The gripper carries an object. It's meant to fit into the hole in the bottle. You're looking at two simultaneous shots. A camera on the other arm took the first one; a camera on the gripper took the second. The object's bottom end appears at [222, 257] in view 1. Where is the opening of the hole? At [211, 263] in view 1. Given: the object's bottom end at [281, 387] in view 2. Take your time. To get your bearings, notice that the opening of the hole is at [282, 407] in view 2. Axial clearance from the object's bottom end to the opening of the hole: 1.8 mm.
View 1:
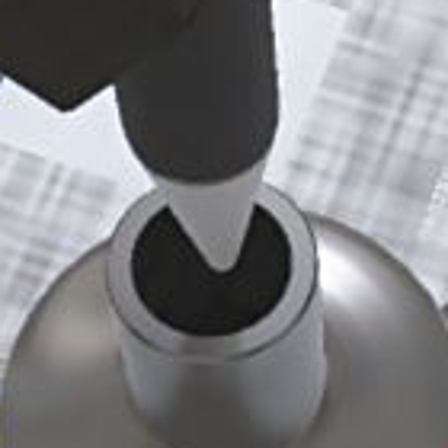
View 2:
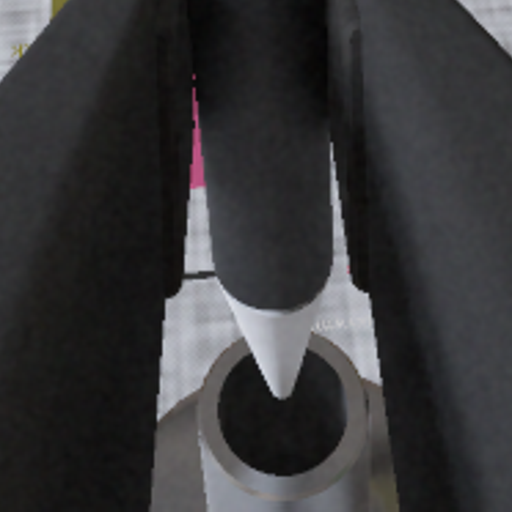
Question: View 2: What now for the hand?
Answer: Shift the object 1.1 mm to the near side. Then push it straight in.
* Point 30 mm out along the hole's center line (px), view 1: [183, 71]
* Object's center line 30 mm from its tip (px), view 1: [193, 61]
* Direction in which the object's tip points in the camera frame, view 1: [0.02, 0.38, 0.93]
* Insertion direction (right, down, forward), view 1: [0.02, 0.37, 0.93]
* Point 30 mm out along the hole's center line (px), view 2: [271, 230]
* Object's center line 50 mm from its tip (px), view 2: [260, 67]
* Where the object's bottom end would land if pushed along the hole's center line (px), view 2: [282, 397]
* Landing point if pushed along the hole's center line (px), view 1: [223, 268]
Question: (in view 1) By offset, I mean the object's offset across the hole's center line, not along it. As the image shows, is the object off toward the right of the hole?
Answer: Yes
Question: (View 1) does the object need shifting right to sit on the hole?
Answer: no
